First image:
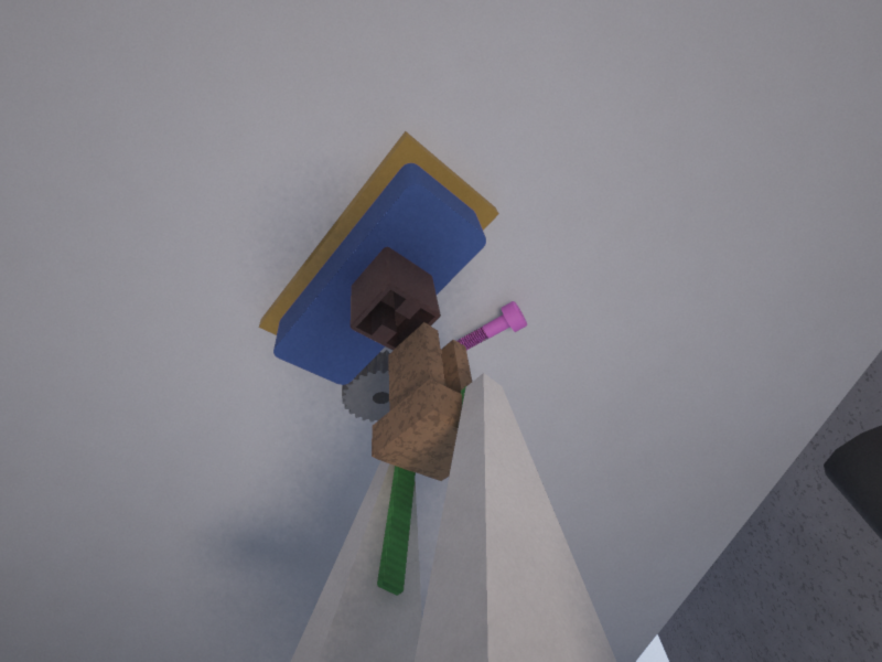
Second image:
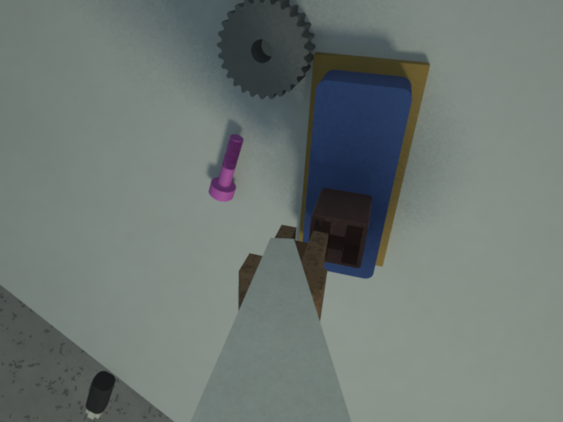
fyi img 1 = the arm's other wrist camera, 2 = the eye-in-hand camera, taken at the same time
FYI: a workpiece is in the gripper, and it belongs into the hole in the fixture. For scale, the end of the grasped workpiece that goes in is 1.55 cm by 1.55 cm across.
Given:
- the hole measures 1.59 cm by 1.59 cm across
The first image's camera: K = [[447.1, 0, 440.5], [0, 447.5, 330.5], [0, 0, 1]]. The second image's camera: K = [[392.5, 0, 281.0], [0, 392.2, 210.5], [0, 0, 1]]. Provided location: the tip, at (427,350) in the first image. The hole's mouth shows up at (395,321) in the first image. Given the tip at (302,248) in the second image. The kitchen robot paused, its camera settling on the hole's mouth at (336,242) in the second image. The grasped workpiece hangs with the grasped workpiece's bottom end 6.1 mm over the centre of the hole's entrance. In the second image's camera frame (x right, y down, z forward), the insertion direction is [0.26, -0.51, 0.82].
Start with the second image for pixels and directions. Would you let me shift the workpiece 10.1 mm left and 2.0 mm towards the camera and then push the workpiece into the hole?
No. That move goes the wrong way. Swing the workpiece's tail end 3.8 degrees away from the camera, pivoting on its tip. Move the workpiece 10.1 mm right and 2.0 mm towards the camera. Then guide it straight in.
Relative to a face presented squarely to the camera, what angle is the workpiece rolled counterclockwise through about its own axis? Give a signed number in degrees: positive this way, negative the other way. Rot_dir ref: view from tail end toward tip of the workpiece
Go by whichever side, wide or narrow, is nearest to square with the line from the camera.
13.3
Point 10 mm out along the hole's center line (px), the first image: (398,345)
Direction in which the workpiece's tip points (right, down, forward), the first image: [-0.10, -0.69, 0.71]
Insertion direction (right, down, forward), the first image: [-0.14, -0.65, 0.75]
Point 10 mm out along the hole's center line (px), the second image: (331,260)
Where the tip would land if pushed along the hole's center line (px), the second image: (306,238)
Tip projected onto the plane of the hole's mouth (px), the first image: (424,336)
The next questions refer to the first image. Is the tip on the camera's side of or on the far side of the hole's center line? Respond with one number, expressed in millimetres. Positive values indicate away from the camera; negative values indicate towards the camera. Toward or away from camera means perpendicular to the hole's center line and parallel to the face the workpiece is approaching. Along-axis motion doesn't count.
6.8
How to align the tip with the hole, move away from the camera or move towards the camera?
Towards
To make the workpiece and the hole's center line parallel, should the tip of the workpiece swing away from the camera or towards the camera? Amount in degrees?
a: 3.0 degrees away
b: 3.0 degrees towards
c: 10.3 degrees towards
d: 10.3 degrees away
a
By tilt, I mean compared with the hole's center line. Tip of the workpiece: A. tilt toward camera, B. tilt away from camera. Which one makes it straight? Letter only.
B
